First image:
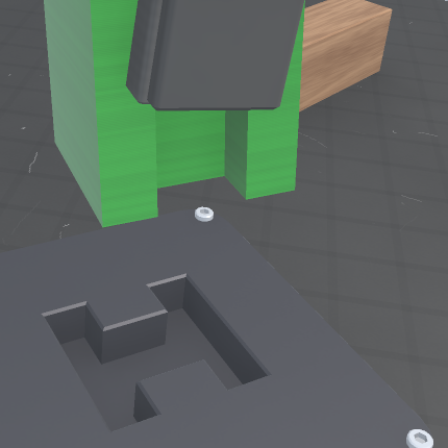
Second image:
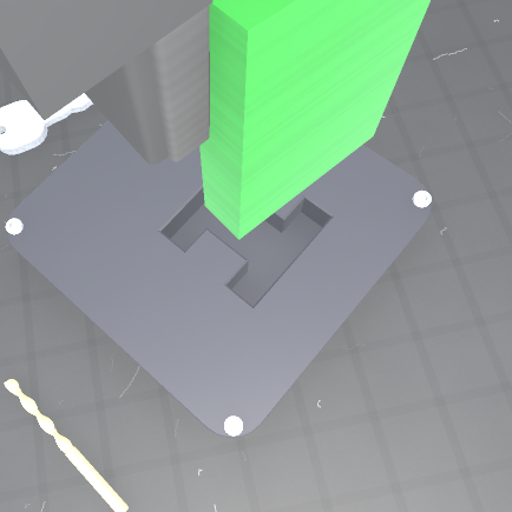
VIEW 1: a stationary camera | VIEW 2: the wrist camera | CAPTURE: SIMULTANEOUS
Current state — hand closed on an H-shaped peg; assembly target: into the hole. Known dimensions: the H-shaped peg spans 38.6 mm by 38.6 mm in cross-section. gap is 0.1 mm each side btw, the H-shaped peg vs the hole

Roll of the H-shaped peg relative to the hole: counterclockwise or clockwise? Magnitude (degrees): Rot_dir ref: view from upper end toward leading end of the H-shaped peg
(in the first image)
8 degrees clockwise

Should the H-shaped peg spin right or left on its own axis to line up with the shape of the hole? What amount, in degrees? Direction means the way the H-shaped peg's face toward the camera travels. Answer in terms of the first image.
8 degrees right

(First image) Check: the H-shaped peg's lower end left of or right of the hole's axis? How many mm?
0 mm

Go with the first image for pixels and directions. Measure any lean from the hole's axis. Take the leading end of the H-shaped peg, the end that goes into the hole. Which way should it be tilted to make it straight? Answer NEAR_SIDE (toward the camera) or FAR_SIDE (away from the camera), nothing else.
FAR_SIDE

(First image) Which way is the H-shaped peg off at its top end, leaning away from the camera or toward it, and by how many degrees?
Away from the camera, 4°
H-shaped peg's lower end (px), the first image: (168, 164)
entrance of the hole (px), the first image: (153, 343)
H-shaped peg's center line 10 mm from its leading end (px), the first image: (167, 120)
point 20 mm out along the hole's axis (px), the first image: (158, 274)
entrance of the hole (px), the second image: (245, 223)
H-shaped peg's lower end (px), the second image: (246, 130)
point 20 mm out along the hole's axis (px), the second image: (245, 193)
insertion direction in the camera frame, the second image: [0.07, 0.30, 0.95]
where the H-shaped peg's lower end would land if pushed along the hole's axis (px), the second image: (245, 223)
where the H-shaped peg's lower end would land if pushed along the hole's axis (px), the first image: (153, 343)
